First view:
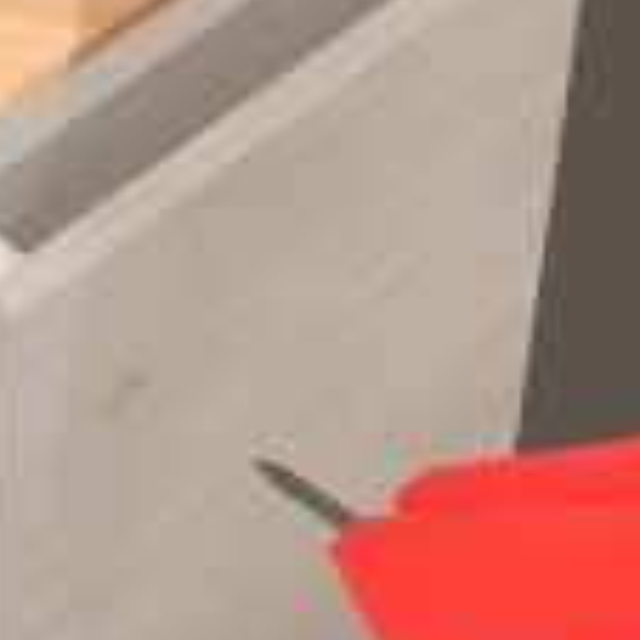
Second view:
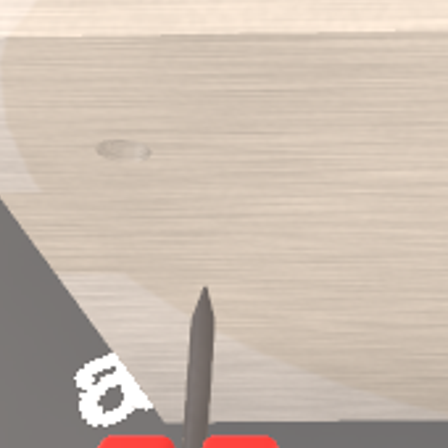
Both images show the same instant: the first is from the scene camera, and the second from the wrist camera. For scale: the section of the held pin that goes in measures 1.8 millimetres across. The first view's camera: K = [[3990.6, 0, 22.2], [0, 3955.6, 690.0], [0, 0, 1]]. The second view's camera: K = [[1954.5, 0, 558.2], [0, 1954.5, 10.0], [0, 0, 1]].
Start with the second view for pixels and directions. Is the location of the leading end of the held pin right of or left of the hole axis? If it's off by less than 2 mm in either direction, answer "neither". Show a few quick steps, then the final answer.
Leading end at (205, 286), hole at (123, 151)
Gap along the axis ≈ 9.1 mm
Pushed straight in, it lands at (215, 177)
Its miss has a component of 93.8 px right
Scale that way ≈ 13.13 px/mm
Offset = 93.8 / 13.13 = 7.1 mm
So: Right
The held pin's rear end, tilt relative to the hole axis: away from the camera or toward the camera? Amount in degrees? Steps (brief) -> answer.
If it were straight, the held pin would be seen about 70° from end-on
It's seen about 67° from end-on
Its rear end leans 70 - 67 = 3° toward the camera, so its leading end points away from the camera
So: 3° toward
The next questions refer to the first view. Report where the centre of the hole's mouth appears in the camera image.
(124, 396)
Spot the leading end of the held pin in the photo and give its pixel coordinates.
(253, 459)
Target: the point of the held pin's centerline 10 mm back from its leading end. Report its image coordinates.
(345, 521)
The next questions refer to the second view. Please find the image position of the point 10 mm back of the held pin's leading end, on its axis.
(196, 412)
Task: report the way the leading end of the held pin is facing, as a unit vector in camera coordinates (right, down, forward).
[-0.03, -0.86, 0.51]
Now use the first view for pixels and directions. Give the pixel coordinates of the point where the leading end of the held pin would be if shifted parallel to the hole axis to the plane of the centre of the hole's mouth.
(175, 400)
